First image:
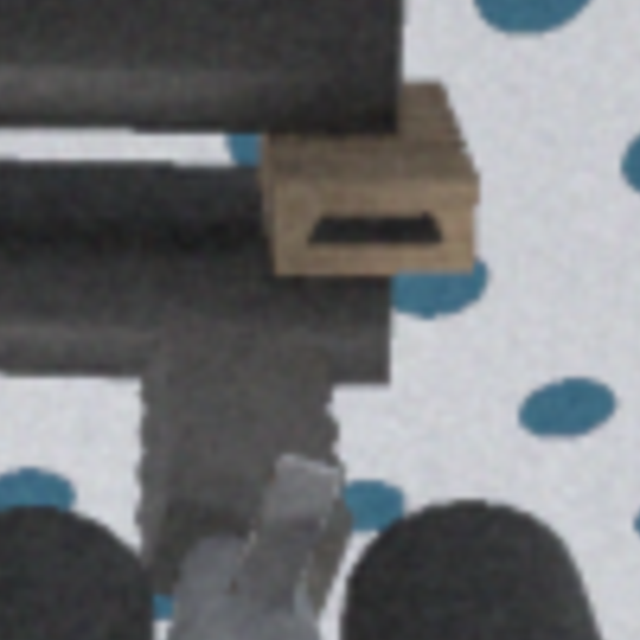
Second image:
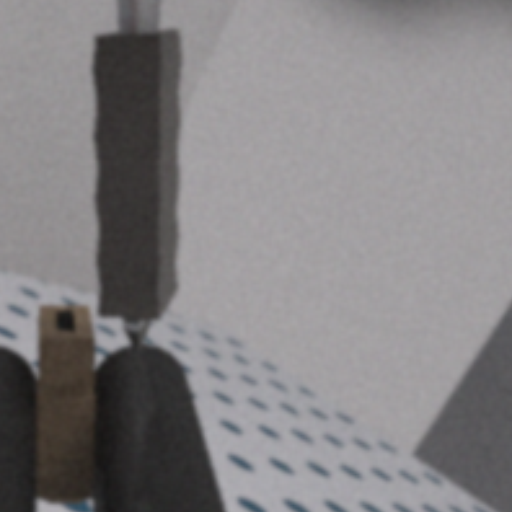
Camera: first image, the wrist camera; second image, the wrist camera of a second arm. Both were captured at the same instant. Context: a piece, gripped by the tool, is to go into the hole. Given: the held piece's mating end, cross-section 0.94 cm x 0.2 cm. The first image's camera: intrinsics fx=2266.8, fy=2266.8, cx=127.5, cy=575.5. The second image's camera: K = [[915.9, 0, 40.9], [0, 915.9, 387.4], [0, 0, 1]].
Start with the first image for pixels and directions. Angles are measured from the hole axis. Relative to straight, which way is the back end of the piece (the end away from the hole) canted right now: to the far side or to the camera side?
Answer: Camera side
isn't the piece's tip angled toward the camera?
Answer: no
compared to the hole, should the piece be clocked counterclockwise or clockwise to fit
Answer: counterclockwise
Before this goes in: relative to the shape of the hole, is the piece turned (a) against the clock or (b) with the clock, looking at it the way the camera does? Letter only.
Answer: b
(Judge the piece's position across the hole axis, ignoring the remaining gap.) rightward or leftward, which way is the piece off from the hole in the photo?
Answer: leftward
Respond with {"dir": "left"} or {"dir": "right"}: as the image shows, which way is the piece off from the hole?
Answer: {"dir": "left"}
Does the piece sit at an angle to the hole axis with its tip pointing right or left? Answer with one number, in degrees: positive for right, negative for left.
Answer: 1
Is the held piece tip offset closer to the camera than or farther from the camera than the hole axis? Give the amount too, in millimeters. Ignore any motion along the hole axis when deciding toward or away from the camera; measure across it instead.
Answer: Farther, 6.6 mm
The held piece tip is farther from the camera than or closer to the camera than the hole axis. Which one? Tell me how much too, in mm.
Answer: Farther, 6.6 mm
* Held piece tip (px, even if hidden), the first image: (231, 344)
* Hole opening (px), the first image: (376, 230)
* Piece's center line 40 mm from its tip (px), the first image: (246, 610)
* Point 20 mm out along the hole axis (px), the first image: (406, 348)
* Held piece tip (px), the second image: (139, 344)
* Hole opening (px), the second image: (65, 320)
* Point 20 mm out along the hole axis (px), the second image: (66, 162)
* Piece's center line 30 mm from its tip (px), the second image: (139, 79)
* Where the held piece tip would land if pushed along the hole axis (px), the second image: (139, 346)
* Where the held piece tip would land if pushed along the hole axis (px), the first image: (231, 343)
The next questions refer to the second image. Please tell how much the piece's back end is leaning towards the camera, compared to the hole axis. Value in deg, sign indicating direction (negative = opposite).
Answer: 1
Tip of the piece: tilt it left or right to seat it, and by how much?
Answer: Left by 2°
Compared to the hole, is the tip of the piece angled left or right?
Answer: Right.
